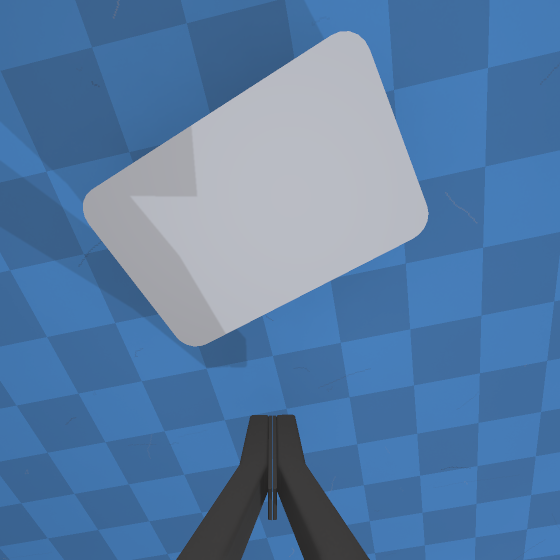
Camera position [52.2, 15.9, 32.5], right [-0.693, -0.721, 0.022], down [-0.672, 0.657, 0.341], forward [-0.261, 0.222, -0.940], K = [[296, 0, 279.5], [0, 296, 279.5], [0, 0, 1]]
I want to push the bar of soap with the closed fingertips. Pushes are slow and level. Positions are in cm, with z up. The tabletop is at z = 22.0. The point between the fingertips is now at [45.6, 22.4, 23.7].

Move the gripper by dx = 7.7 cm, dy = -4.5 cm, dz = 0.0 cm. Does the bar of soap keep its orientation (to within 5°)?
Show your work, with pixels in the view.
The push goes from [272, 429] to [194, 194].
In the view, it goes mostly up.
The center of mass is at [260, 209].
The push's line passes left of the center of mass.
Pushing up, left of the center of mass, turns it clockwise.
Answer: No

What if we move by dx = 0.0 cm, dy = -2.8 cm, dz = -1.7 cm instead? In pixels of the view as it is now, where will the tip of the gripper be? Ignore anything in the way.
[321, 358]

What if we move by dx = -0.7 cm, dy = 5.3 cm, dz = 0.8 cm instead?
[189, 527]

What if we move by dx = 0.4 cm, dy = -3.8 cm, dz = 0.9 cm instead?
[347, 381]
